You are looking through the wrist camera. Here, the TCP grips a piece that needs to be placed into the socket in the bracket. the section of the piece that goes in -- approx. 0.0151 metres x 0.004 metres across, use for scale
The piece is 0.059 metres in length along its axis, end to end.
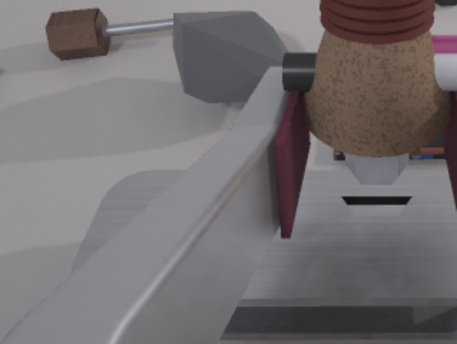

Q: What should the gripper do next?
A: It's lined up and straight, so push it straight in.
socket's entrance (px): [376, 205]
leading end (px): [376, 179]
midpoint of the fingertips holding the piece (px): [376, 107]
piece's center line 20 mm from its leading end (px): [377, 121]
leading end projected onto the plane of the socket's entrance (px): [376, 205]
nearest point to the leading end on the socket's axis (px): [376, 179]
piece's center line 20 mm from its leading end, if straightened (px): [377, 121]
